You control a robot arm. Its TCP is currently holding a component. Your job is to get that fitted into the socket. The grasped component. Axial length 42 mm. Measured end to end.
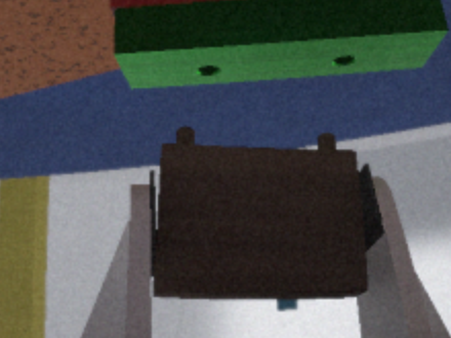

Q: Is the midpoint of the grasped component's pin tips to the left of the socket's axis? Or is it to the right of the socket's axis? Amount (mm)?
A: Left, 7 mm
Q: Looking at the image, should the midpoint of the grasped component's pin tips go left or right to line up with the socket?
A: Right
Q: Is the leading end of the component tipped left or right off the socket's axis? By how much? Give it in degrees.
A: Right, 1°
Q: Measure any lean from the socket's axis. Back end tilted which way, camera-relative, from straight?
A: Toward the camera.
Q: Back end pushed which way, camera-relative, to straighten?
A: Away from the camera.
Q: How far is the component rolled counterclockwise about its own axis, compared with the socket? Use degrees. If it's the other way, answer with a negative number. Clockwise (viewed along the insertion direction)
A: -9
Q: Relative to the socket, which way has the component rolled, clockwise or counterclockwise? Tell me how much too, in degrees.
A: Clockwise, 9°
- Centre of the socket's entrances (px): (276, 66)
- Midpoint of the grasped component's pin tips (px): (257, 132)
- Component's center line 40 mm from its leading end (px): (260, 287)
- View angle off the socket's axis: 68°
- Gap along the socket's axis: 18 mm
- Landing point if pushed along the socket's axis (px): (252, 68)
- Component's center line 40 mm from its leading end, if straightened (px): (265, 289)
